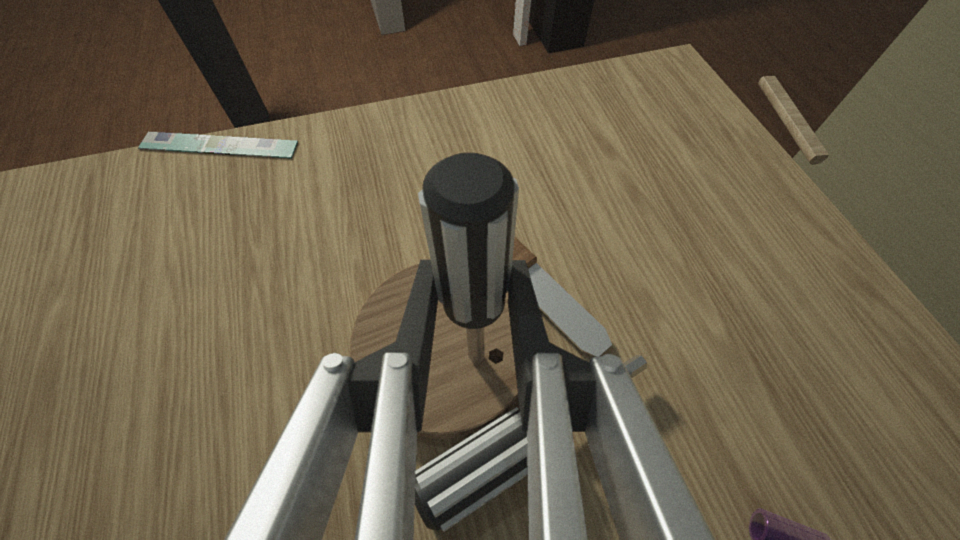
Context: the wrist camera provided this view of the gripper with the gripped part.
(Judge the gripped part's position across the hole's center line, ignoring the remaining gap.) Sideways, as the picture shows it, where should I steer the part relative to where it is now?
Further right

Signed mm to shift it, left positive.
-9.5 mm

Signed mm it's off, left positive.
9.5 mm

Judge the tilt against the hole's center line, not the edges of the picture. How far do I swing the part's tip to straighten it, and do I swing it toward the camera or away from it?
2°, away from the camera

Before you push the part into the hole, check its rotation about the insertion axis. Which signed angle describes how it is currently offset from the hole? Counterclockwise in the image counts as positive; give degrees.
-21°

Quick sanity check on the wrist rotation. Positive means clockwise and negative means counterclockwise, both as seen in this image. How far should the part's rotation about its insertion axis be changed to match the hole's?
-21°

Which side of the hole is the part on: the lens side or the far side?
the lens side

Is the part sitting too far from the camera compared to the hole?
No

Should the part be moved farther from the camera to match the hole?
Yes
